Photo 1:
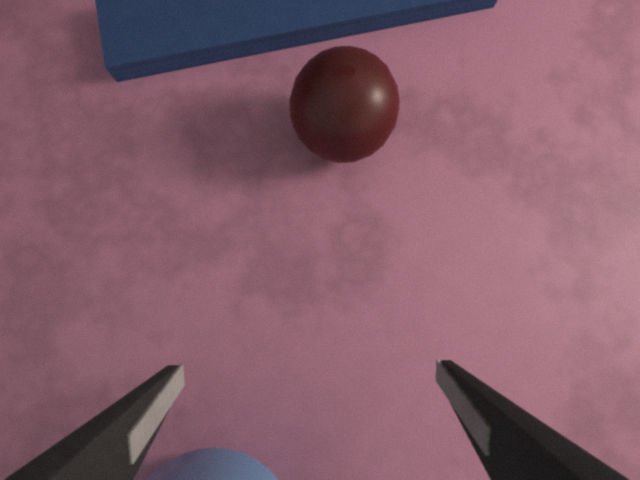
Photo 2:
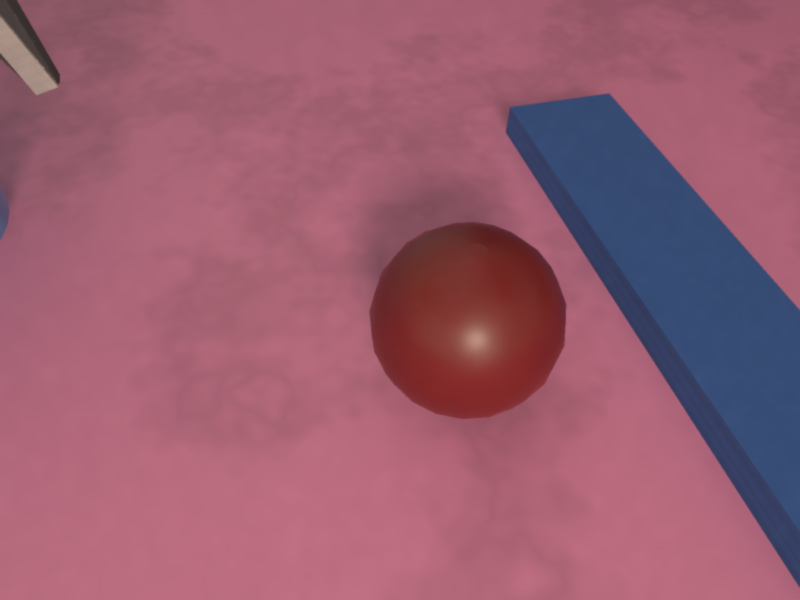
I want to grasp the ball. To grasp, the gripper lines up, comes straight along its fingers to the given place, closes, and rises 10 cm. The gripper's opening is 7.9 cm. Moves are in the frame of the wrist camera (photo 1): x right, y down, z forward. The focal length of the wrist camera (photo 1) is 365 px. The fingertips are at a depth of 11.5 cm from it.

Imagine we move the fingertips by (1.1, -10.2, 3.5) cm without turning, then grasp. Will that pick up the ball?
No.
